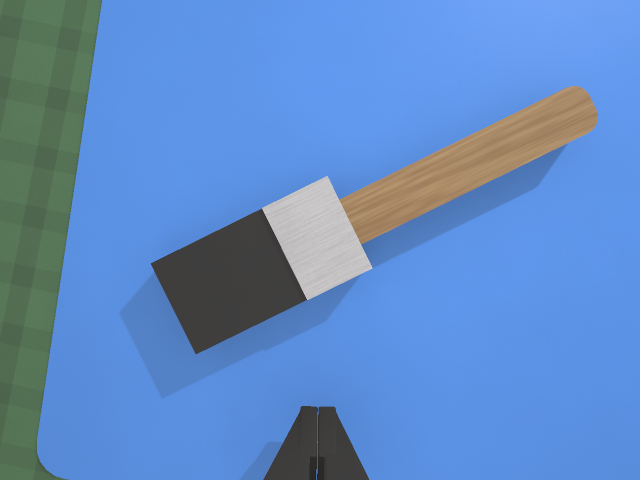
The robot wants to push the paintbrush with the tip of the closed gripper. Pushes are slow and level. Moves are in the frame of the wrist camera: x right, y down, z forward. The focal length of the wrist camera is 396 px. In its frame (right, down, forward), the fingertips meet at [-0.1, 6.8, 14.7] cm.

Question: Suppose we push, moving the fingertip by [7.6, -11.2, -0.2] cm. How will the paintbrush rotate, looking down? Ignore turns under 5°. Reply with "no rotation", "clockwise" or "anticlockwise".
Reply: anticlockwise

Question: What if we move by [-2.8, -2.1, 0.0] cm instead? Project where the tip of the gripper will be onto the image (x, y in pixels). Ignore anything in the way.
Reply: [243, 368]

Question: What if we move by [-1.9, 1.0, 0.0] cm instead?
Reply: [267, 449]

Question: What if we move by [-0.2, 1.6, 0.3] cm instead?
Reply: [311, 460]
